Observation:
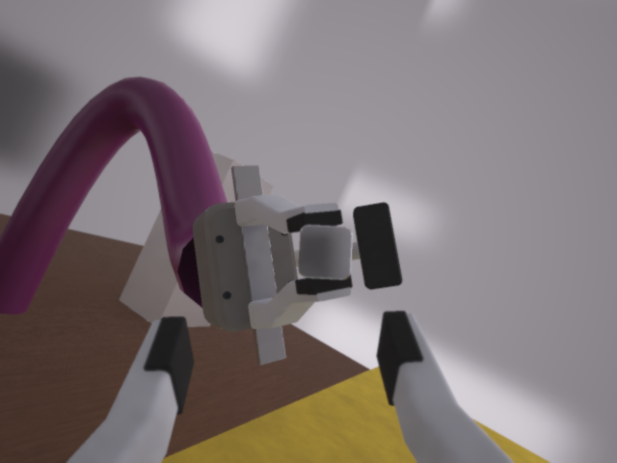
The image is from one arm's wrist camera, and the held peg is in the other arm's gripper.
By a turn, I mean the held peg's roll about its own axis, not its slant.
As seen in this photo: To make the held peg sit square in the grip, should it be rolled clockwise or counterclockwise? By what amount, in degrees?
counterclockwise, 11°
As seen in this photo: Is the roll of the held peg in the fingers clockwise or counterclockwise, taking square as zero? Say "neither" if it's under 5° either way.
clockwise
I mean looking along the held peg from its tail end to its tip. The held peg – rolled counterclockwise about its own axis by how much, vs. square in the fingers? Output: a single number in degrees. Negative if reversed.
11
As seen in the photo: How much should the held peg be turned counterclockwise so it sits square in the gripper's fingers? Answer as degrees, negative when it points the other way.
11
